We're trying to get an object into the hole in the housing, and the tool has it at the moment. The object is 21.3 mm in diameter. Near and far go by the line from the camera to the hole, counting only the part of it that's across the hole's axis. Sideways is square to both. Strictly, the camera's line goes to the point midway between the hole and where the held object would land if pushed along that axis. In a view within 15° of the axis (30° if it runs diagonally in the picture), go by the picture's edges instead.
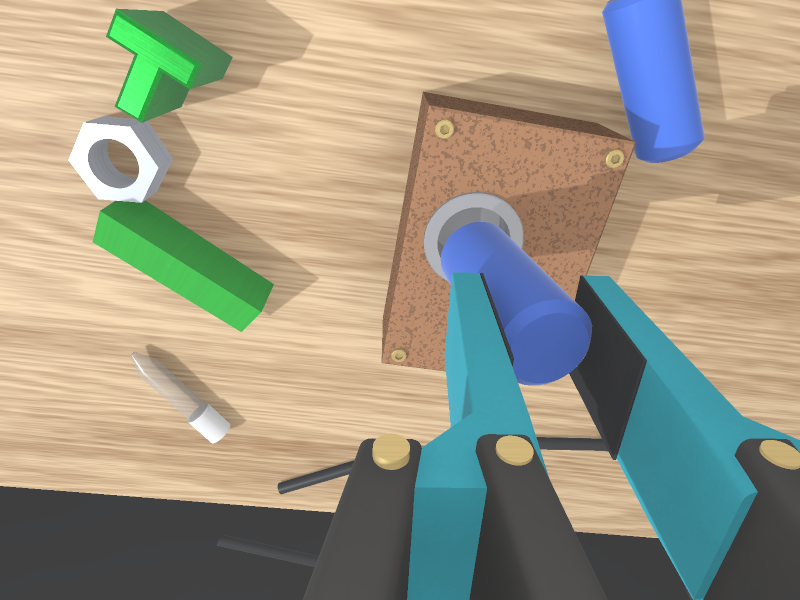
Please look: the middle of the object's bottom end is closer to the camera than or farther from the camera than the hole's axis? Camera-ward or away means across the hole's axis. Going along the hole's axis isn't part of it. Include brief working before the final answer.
Leading end at (474, 253), hole at (473, 242)
Gap along the axis ≈ 13.3 mm
Pushed straight in, it lands at (468, 237)
Its miss has a component of 6.8 px closer to the camera
Scale that way ≈ 2.89 px/mm
Offset = 6.8 / 2.89 = 2.4 mm
=> closer
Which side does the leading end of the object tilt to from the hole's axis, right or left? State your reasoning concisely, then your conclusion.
Leading end at (474, 253)
50 mm back along its center line: (544, 343)
If it were straight, that would be at (507, 347)
The difference has a component of 36.4 px right
At about 4.83 px/mm, that's 36.4 / 4.83 = 7.5 mm
Its back end leans asin(7.5 / 50) = 9° that way, so its leading end points left
=> left
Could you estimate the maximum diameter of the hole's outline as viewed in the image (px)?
74
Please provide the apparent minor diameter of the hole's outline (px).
67
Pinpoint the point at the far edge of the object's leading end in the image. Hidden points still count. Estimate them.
(482, 277)
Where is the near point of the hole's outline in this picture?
(462, 210)
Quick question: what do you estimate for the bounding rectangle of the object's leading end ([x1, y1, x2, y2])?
[445, 226, 501, 280]
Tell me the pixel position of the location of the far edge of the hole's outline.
(485, 273)
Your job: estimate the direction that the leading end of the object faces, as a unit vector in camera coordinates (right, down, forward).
[-0.17, -0.46, 0.87]
